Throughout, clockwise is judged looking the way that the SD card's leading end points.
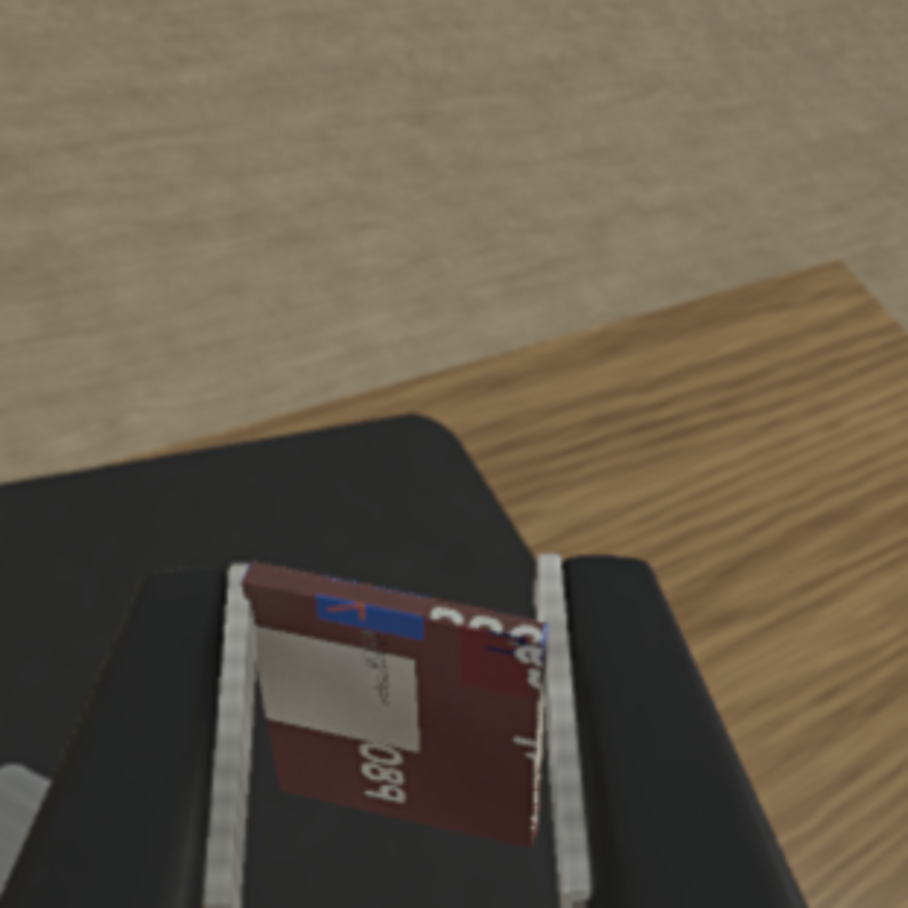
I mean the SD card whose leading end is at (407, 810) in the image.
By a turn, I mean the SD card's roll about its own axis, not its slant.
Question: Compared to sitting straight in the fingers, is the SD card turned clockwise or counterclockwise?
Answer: Clockwise
